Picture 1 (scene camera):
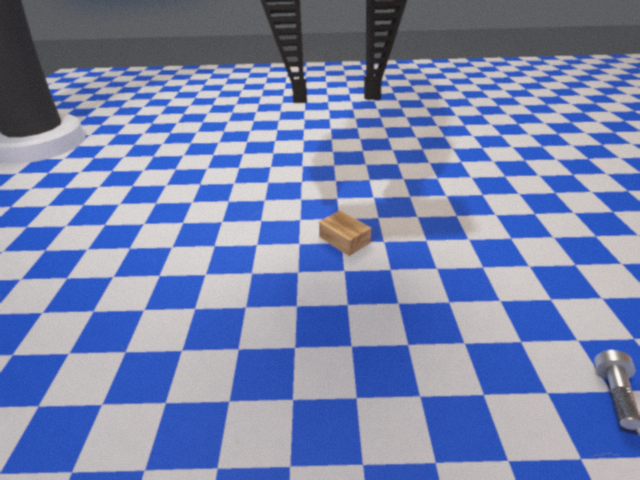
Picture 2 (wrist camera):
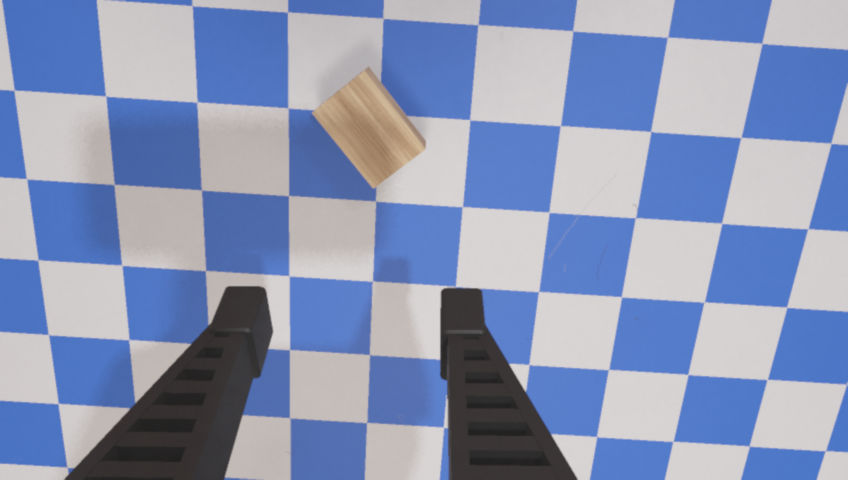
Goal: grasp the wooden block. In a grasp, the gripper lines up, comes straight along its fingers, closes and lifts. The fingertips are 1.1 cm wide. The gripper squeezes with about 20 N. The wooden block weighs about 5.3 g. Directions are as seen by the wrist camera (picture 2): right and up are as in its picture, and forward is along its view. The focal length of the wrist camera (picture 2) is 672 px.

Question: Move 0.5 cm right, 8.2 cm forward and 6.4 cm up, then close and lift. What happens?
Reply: A finger hits the wooden block on the way in.
